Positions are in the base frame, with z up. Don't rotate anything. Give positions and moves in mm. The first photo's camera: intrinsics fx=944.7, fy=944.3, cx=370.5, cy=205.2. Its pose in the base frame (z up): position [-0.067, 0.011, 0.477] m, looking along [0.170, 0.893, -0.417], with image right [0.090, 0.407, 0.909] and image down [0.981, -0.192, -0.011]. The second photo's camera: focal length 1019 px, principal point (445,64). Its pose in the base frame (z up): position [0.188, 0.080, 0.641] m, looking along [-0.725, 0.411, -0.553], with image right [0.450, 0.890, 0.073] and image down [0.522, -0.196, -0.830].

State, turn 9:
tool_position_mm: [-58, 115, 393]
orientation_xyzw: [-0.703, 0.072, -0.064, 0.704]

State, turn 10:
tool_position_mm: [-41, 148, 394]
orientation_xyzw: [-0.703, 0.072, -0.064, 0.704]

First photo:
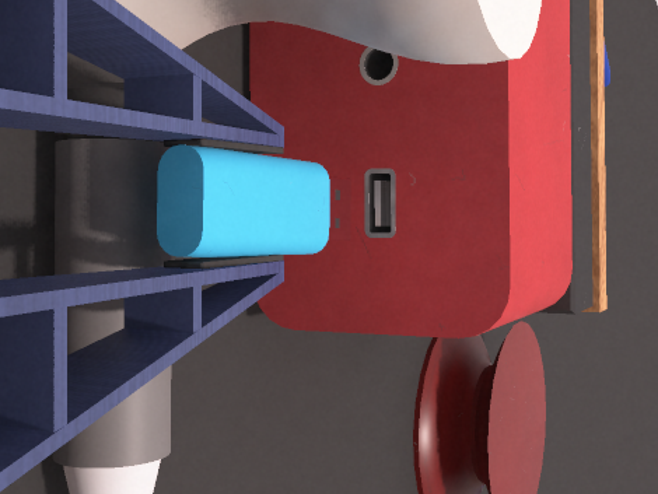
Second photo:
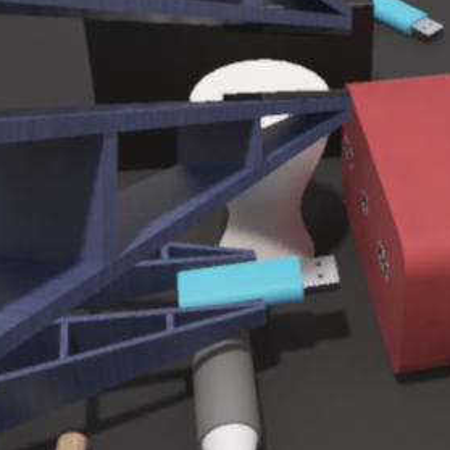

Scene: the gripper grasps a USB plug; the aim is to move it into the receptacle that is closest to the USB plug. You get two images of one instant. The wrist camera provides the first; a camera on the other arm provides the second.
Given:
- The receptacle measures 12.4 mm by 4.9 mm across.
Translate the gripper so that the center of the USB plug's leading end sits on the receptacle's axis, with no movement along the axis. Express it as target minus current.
[-1, 0, 1]

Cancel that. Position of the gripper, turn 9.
[-58, 115, 393]

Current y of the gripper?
148
